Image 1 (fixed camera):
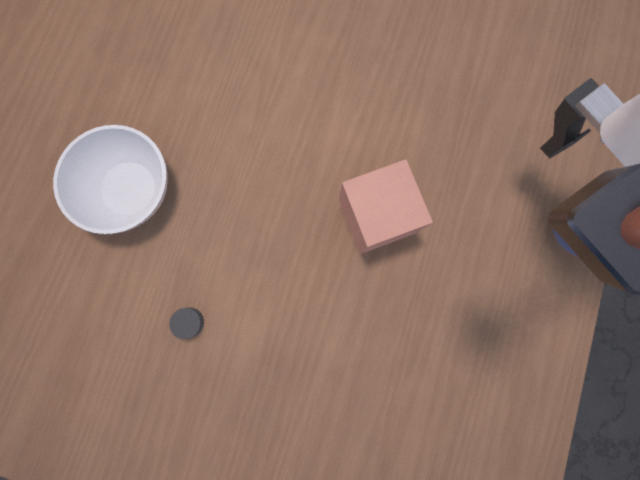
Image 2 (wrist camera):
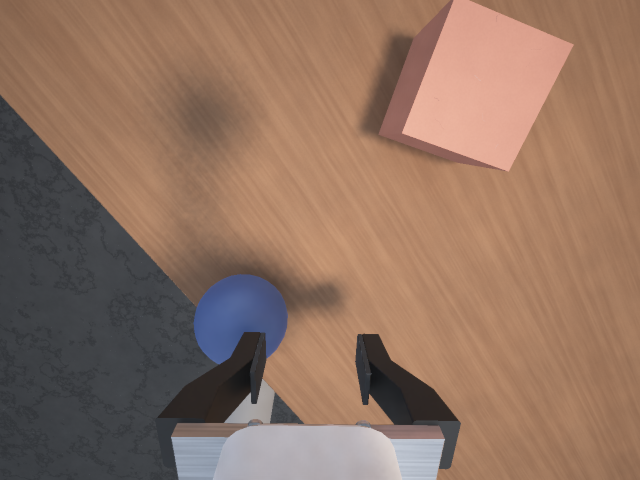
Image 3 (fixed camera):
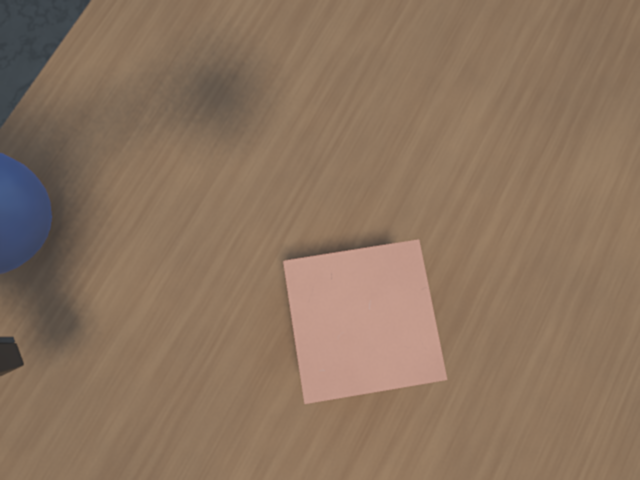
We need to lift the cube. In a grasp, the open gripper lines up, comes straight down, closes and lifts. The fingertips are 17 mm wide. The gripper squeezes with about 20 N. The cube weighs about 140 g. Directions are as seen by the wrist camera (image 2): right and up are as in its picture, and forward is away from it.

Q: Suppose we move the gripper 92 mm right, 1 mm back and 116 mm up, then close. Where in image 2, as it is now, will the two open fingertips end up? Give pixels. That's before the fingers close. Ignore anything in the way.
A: (448, 118) and (538, 121)

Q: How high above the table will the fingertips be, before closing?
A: 31 mm

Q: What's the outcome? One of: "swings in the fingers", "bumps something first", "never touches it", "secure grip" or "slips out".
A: bumps something first

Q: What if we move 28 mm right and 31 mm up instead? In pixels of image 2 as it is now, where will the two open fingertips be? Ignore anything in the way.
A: (320, 285) and (410, 287)

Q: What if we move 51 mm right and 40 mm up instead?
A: (366, 267) and (456, 269)

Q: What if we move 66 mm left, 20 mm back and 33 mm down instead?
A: (107, 437) and (212, 438)

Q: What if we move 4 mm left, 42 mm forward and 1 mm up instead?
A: (271, 321) and (342, 323)

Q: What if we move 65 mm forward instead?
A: (282, 314) and (345, 315)

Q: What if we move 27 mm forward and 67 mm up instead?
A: (274, 218) and (350, 220)

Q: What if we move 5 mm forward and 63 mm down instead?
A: (267, 463) and (355, 463)

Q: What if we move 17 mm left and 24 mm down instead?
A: (232, 392) and (323, 393)
